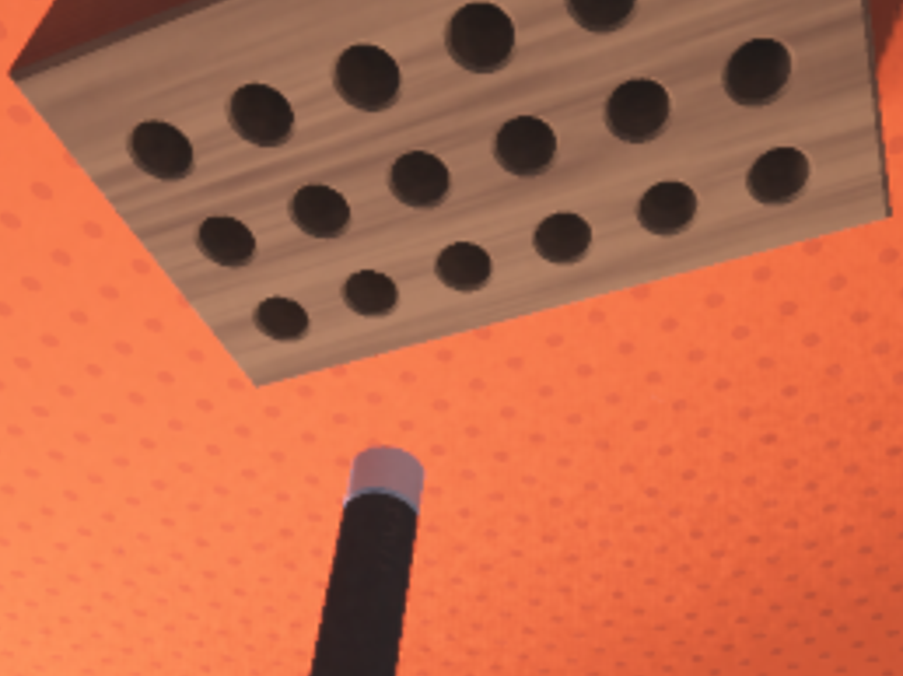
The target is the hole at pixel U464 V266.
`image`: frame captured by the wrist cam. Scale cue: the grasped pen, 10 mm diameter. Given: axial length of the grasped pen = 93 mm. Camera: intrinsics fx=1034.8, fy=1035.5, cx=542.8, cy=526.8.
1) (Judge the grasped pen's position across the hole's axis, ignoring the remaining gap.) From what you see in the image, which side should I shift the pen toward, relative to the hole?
The right
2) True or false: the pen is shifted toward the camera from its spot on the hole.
True
